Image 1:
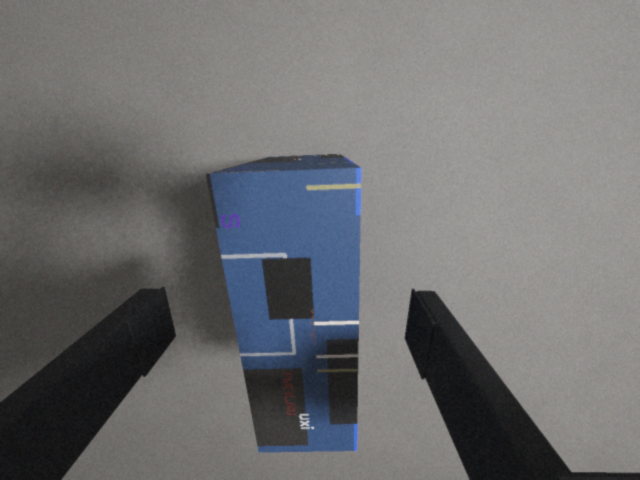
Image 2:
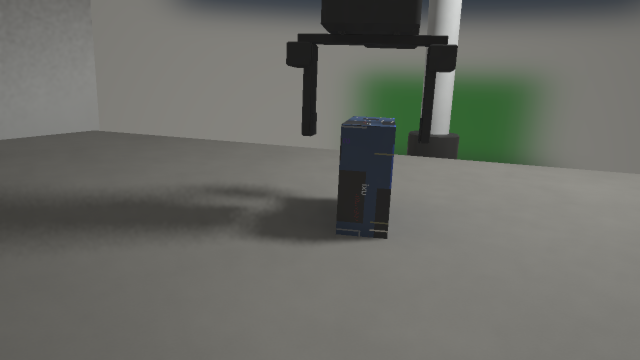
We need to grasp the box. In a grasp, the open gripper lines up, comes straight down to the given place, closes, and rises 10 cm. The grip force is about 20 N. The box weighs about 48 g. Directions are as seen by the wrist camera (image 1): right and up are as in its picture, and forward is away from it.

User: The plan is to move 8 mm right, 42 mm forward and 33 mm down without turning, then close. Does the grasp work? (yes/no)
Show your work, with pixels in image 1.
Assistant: Open fingertips: (239, 358) and (395, 360)
Their height above the table: 29 mm
Way in: clear.
The fingers overlap it by 40 mm from their tips.
Width at the pads: 31 mm
Once gripped, the pads press on it head-on.
Weight: about 48 g
Center of mass: (305, 279), 43 mm horizontally from the middle of where it's gripped
The pads can hold that.
Answer: yes
